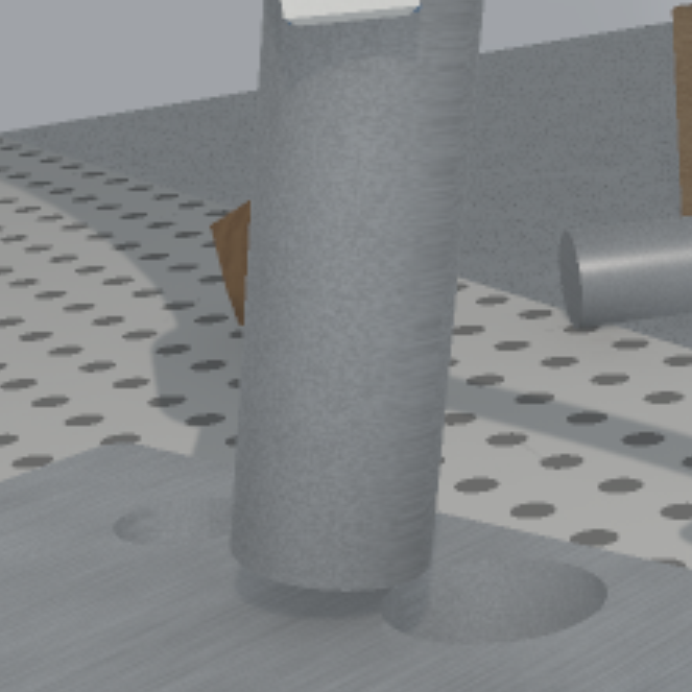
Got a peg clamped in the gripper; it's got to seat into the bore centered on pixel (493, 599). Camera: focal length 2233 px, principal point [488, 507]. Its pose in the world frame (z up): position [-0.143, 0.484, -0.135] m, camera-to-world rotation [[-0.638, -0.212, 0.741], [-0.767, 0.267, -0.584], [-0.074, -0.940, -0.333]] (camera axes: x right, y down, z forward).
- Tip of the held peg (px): [330, 552]
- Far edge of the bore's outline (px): [486, 559]
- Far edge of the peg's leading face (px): [331, 516]
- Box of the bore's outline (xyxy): [380, 558, 607, 644]
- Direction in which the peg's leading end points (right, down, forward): [-0.10, 0.94, 0.34]
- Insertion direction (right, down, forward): [0.07, 0.94, 0.33]
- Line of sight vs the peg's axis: 68.6°
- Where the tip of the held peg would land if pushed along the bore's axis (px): [335, 598]
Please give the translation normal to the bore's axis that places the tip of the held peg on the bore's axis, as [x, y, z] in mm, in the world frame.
[-16.9, -13.8, 0.0]
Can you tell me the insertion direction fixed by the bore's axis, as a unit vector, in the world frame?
[0.00, 0.00, -1.00]
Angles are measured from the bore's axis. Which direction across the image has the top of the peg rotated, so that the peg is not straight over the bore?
Right
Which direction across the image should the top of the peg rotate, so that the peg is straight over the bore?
Left
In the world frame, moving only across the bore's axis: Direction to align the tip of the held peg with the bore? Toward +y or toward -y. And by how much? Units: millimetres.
13.8 mm -y
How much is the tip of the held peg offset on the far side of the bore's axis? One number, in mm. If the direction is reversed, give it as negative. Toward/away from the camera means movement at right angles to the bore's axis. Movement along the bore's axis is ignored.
+5.6
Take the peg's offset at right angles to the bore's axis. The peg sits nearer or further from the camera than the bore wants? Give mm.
Further, 5.6 mm.
